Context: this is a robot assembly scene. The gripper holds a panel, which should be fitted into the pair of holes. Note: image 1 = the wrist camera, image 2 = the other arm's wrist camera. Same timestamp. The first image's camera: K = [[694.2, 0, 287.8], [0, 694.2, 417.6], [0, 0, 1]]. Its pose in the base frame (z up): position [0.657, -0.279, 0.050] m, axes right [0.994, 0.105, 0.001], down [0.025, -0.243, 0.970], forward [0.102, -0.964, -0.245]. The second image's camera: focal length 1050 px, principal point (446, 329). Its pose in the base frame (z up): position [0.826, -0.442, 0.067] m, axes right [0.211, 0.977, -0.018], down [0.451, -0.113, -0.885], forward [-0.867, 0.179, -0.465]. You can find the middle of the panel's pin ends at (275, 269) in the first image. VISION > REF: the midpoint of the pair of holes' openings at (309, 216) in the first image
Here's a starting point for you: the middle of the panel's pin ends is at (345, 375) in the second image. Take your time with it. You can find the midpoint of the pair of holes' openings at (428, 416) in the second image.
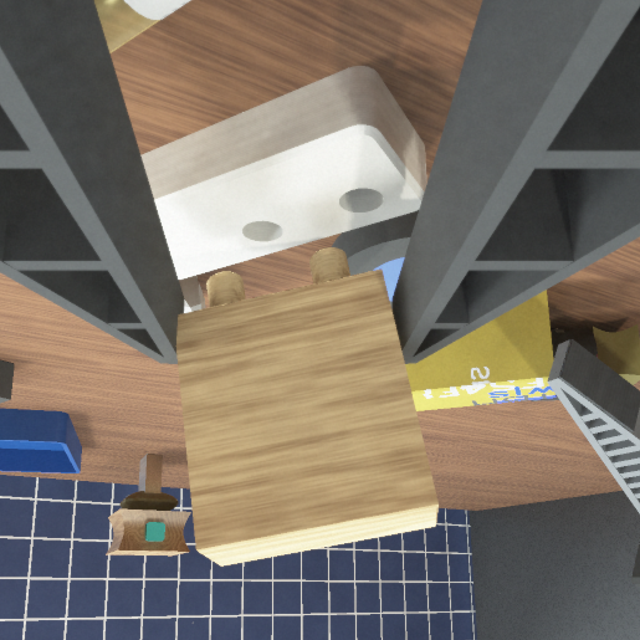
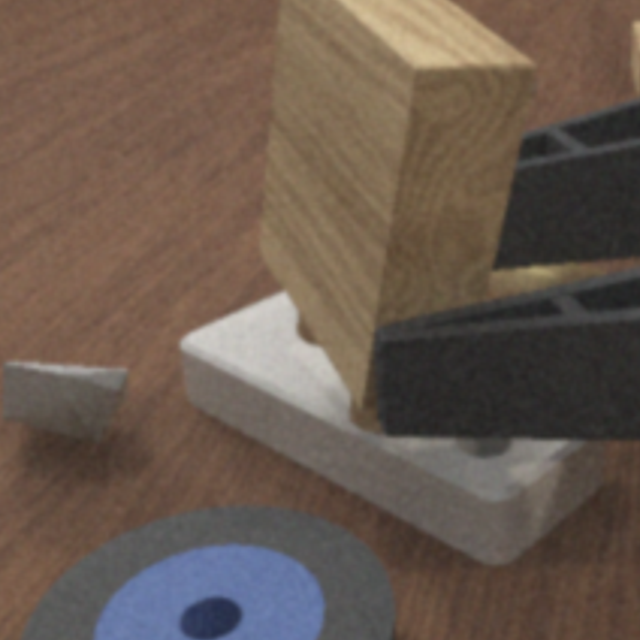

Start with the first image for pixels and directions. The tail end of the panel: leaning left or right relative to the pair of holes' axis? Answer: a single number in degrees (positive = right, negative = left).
9
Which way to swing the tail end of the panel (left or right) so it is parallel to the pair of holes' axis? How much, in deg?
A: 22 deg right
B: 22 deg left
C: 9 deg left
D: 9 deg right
C
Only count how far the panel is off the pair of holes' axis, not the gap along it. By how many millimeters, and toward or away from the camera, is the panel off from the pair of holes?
12.2 mm away from the camera.
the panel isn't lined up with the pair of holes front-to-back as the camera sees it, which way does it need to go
forward, toward the camera
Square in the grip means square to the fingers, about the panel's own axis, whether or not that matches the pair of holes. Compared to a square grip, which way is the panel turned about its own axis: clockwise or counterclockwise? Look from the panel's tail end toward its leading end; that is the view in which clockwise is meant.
counterclockwise
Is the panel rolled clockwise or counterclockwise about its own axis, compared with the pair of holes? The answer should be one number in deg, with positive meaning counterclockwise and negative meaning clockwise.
-22
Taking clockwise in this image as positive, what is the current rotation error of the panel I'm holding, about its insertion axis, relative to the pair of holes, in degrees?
+22°
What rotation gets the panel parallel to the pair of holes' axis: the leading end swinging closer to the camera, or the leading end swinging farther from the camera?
closer
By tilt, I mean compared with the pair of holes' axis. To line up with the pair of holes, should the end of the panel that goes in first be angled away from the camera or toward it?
toward
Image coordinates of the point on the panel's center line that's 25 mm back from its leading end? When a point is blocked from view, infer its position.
(291, 363)
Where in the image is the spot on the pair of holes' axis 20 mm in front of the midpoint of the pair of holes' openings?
(310, 301)
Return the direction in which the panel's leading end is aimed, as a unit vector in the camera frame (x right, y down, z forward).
[-0.15, -0.91, 0.38]
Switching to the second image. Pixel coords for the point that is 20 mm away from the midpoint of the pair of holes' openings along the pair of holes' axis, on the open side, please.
(425, 312)
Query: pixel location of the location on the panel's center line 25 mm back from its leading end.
(364, 248)
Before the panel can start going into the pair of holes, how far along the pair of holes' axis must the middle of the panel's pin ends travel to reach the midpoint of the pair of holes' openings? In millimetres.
6.4 mm
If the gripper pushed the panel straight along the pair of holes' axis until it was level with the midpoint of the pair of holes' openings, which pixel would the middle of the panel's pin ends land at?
(347, 406)
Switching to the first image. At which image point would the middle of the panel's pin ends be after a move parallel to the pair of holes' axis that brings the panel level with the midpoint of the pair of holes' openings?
(275, 244)
